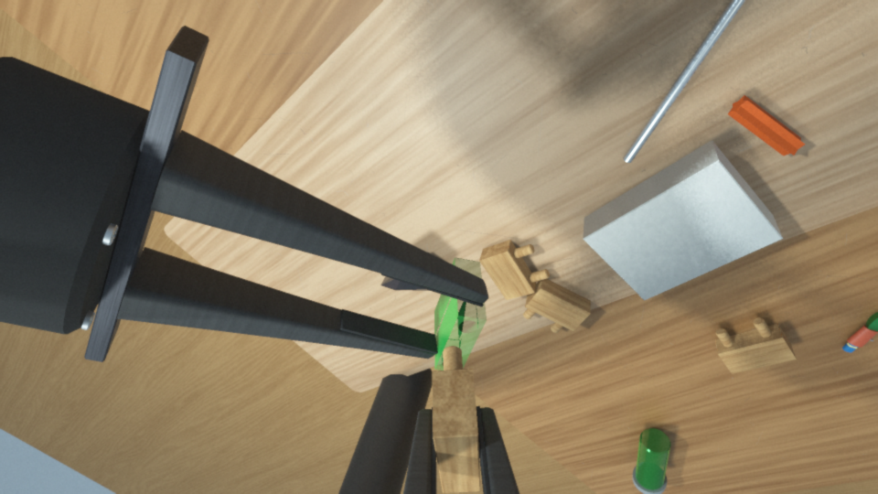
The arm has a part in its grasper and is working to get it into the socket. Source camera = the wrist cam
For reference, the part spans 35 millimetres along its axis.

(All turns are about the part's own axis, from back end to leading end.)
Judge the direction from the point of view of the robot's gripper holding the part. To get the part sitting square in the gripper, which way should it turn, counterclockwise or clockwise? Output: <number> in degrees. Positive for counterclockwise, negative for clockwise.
-3
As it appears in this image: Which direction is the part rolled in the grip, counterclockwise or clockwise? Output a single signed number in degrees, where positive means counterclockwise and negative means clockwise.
+3
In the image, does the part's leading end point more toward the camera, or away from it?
away
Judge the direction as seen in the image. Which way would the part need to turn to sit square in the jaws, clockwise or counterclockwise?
clockwise
